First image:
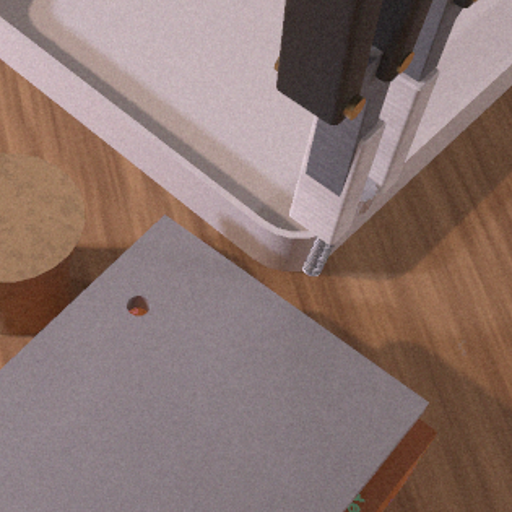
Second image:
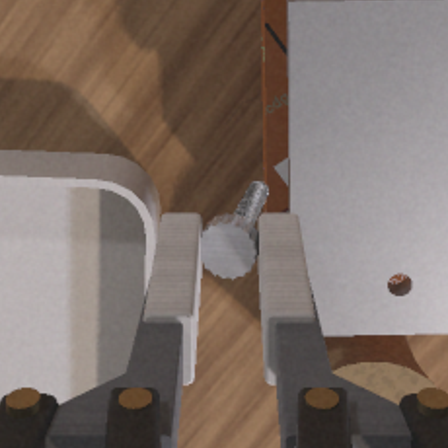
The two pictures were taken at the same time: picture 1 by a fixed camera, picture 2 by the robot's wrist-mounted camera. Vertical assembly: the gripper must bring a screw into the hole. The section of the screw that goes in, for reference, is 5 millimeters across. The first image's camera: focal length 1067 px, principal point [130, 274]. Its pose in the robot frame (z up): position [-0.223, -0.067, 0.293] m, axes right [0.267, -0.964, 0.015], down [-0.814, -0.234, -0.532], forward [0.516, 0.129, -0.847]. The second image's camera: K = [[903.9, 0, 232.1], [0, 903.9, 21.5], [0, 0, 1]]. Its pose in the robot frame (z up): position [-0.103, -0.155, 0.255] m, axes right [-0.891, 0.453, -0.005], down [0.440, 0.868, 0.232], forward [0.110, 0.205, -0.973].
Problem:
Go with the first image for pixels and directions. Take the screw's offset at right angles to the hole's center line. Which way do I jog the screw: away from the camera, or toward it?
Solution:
toward
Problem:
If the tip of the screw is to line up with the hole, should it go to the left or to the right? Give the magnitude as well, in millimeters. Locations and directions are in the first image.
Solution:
Left, 42.2 mm
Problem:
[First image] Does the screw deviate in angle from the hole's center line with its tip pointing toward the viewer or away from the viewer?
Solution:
Toward
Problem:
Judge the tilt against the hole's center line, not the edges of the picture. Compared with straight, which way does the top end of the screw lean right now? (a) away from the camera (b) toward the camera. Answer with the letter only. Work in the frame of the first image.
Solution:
a
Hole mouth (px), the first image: [138, 305]
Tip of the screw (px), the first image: [311, 269]
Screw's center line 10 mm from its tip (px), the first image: [323, 244]
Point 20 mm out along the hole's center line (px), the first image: [140, 264]
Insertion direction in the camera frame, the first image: [-0.02, 0.53, 0.85]
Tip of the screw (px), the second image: [258, 190]
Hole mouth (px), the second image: [400, 285]
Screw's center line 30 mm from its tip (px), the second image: [228, 247]
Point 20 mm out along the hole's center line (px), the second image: [415, 331]
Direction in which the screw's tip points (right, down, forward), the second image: [0.23, -0.20, 0.95]
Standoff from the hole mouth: 7.3 mm
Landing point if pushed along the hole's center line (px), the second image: [258, 177]
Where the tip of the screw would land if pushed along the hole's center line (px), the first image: [306, 284]
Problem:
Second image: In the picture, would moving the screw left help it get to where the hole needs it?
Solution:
No
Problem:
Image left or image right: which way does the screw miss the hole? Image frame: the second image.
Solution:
Image left
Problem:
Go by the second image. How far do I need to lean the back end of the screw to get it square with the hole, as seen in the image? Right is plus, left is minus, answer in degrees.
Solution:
12°
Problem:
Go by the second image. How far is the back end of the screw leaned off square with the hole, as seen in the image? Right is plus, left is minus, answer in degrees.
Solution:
-12°
